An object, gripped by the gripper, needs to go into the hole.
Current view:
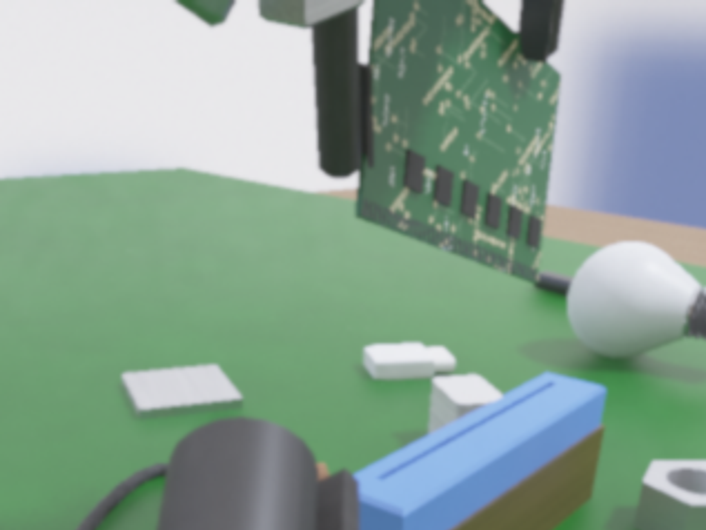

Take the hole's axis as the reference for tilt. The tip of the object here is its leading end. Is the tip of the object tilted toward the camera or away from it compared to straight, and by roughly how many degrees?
Toward the camera, 19.8°
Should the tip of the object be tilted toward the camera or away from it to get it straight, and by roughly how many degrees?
Away from the camera, 19.8°
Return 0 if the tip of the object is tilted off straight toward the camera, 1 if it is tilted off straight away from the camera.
0
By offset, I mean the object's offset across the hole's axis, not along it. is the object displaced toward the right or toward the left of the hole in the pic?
toward the left
